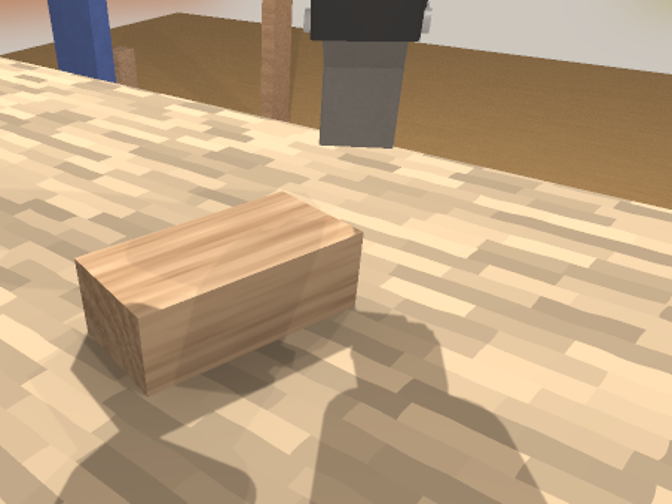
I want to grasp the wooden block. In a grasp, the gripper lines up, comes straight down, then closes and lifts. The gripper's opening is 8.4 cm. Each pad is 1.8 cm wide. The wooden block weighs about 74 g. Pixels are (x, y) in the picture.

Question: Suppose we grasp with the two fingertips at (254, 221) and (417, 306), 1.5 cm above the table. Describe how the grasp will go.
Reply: It's held firmly, and lifts cleanly.
